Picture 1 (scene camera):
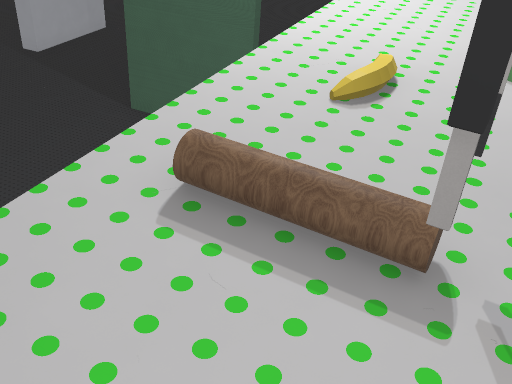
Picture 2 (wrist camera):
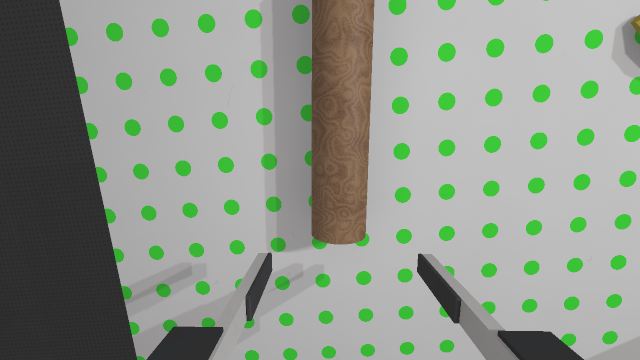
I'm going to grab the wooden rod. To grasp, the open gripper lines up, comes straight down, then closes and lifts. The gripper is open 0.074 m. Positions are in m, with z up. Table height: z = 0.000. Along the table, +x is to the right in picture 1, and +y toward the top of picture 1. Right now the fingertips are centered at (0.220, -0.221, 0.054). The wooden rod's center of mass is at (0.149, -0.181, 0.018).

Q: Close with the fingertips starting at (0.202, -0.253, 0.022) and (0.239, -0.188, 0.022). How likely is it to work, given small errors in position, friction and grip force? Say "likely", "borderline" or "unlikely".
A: borderline
